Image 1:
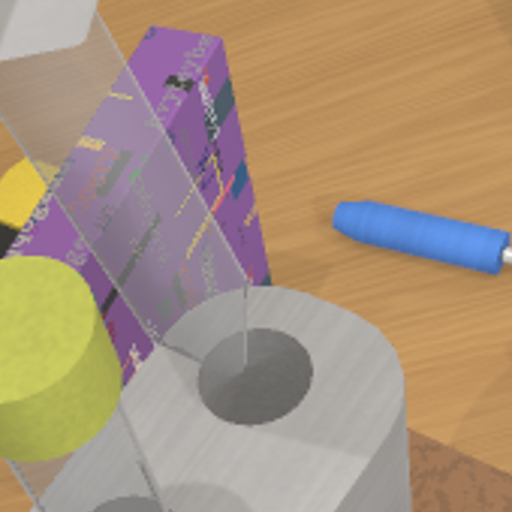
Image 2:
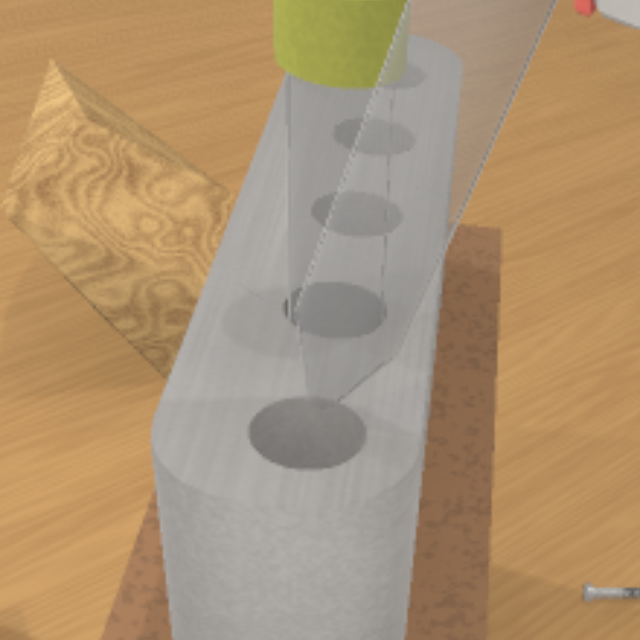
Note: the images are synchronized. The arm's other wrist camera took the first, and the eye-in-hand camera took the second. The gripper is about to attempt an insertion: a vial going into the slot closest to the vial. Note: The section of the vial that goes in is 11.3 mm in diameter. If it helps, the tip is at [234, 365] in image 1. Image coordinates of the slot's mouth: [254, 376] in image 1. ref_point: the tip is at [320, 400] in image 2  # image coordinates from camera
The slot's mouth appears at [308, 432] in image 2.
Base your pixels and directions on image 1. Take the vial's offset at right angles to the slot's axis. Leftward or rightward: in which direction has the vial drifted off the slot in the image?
Leftward
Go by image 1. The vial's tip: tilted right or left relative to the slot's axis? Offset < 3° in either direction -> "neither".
Right
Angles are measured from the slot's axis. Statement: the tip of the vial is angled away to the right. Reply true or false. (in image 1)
true
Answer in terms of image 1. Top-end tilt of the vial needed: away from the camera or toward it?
The top end needs tilting 11° toward the camera.
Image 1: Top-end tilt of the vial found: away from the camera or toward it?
The top end is tilted 11° away from the camera.
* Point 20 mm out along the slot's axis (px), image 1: [225, 260]
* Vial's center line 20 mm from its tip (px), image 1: [152, 234]
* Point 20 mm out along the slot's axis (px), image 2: [308, 271]
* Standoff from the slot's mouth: 3.3 mm
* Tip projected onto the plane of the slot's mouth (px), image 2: [320, 424]
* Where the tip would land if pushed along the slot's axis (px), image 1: [238, 382]
